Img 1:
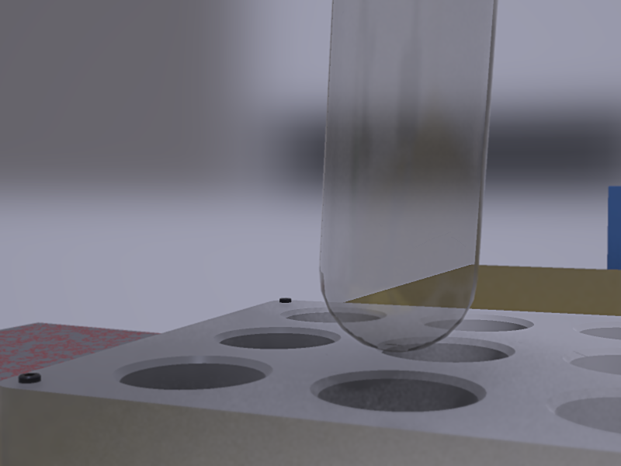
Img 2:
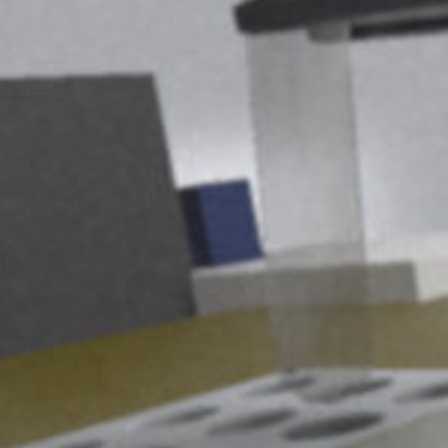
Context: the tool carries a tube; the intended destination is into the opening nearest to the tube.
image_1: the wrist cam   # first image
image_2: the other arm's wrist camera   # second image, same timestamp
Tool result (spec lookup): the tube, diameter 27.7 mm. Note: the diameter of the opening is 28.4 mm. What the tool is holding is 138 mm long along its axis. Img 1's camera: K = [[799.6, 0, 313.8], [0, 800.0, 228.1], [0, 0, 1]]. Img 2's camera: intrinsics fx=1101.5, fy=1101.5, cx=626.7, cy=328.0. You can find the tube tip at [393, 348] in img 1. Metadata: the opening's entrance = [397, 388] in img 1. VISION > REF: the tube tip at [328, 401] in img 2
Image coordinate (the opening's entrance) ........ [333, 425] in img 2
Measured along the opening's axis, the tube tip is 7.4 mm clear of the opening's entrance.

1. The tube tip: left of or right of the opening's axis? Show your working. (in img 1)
Tip at [393, 348], opening at [397, 388]
Gap along the axis ≈ 7.4 mm
Pushed straight in, it lands at [392, 389]
Its miss has a component of 4.3 px left
Scale that way ≈ 5.66 px/mm
Offset = 4.3 / 5.66 = 0.8 mm
=> Left
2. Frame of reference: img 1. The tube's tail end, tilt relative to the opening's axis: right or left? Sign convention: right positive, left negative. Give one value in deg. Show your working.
Tip at [393, 348]
50 mm back along its center line: [410, 61]
If it were straight, that would be at [394, 63]
The difference has a component of 16.4 px right
At about 5.84 px/mm, that's 16.4 / 5.84 = 2.8 mm
Its tail end leans asin(2.8 / 50) = 3° that way, so its tip points left
=> +3
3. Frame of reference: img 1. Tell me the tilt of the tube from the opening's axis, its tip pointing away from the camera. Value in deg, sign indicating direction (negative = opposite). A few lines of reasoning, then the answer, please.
If it were straight, the tube would be seen about 79° from end-on
It's seen about 75° from end-on
Its tail end leans 79 - 75 = 4° closer to the camera, so its tip points farther from the camera
=> +4
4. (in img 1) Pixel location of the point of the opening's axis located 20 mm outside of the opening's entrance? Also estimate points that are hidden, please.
[397, 276]
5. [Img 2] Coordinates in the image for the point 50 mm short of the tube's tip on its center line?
[313, 229]
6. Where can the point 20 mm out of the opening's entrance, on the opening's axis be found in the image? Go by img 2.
[320, 359]
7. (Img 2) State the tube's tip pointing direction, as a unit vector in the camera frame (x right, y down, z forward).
[0.05, 0.99, 0.13]
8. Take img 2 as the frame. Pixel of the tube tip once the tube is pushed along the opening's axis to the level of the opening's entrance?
[333, 426]
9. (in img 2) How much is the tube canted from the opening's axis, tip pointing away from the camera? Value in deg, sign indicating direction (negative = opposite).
0
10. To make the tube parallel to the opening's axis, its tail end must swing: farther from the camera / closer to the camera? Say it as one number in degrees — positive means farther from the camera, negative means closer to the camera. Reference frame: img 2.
0
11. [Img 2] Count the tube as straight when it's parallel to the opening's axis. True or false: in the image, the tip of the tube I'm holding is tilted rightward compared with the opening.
False
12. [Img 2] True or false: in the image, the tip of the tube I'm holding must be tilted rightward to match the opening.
True
